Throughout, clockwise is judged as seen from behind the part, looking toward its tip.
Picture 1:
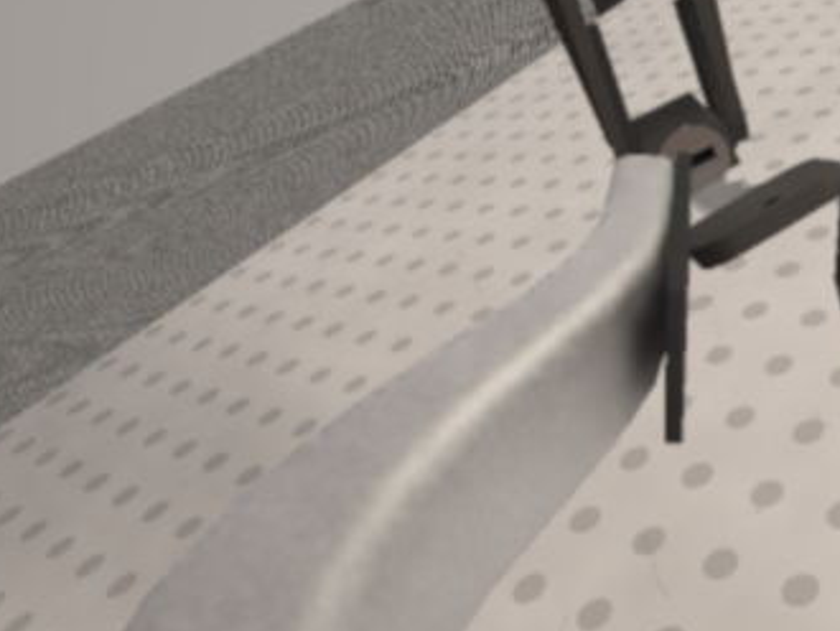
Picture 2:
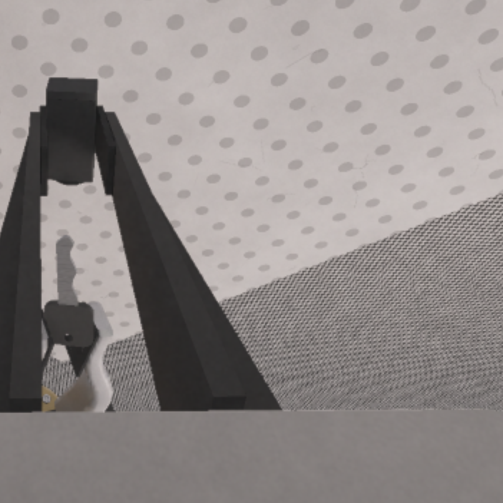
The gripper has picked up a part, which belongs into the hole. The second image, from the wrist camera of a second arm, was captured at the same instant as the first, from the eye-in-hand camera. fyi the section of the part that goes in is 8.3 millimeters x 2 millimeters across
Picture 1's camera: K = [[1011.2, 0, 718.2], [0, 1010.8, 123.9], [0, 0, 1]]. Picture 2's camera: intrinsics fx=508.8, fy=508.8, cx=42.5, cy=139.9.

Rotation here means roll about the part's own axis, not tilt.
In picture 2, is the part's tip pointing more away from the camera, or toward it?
Toward
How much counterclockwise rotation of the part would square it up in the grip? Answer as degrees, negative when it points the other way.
-30.8
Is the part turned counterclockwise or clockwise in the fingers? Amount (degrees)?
30.8 degrees counterclockwise
